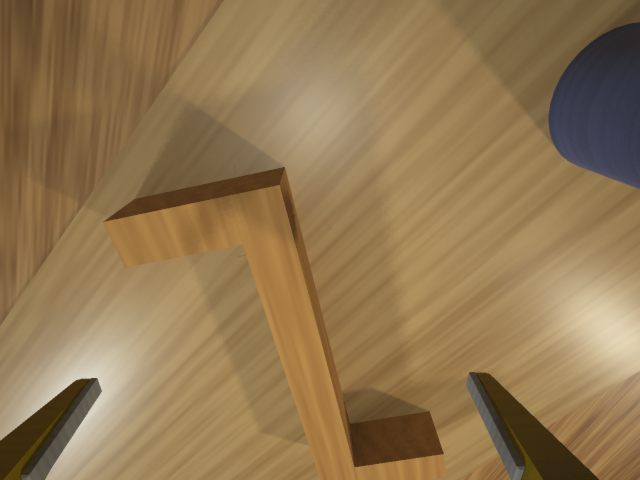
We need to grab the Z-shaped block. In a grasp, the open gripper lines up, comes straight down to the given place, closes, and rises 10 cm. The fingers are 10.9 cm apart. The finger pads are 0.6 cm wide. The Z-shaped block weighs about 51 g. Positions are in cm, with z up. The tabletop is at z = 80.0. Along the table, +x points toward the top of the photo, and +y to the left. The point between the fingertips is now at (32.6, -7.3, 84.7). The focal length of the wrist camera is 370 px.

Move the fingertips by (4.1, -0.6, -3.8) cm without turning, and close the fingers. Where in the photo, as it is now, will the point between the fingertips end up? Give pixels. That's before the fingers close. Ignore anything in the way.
(304, 208)

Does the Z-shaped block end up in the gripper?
No.

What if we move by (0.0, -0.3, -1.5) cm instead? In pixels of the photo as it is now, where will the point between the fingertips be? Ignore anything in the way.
(297, 346)

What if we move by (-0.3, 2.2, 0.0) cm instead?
(210, 389)

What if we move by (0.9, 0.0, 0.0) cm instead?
(283, 356)

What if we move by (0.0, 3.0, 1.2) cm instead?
(170, 416)

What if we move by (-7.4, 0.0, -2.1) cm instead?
(294, 470)

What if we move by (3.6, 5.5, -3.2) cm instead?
(120, 228)

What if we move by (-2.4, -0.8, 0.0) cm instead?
(312, 435)

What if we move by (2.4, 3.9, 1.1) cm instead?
(117, 344)
